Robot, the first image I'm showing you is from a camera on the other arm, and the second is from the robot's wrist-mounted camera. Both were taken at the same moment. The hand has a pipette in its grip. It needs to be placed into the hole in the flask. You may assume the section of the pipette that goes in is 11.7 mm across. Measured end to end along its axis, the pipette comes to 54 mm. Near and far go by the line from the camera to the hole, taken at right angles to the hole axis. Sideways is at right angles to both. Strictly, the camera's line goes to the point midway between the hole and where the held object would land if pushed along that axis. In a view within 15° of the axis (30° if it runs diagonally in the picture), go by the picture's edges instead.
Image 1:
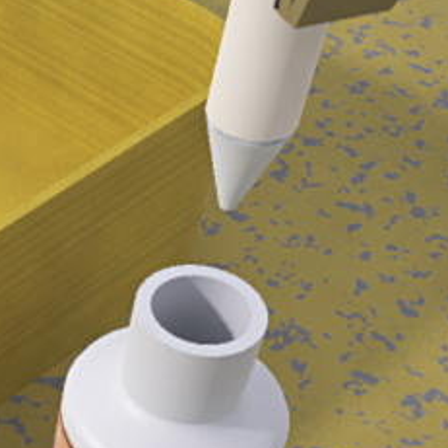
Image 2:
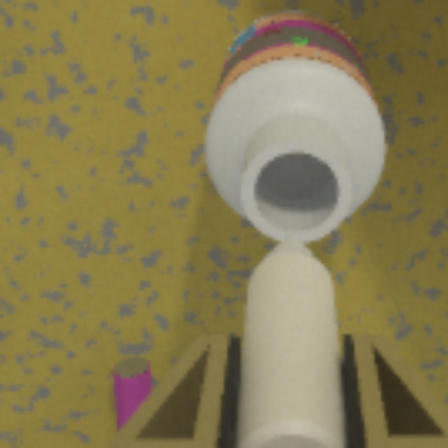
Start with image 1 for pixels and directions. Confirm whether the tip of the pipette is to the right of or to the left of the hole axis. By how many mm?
left, 0.2 mm

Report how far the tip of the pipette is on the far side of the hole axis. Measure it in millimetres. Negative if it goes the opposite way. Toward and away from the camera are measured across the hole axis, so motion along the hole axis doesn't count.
-1.7

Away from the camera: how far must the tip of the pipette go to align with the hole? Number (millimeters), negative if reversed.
1.7
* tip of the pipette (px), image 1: (227, 205)
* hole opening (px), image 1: (201, 309)
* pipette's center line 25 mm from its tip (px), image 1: (267, 57)
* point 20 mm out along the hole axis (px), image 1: (227, 211)
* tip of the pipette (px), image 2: (290, 241)
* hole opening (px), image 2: (296, 192)
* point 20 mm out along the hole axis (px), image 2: (297, 241)
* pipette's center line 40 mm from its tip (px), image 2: (291, 394)
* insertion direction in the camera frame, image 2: [-0.02, -0.24, 0.97]
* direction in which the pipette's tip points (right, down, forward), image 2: [-0.02, -0.24, 0.97]
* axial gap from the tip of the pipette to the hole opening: 22.5 mm
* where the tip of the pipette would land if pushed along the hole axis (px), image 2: (290, 186)
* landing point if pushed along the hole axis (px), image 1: (197, 316)
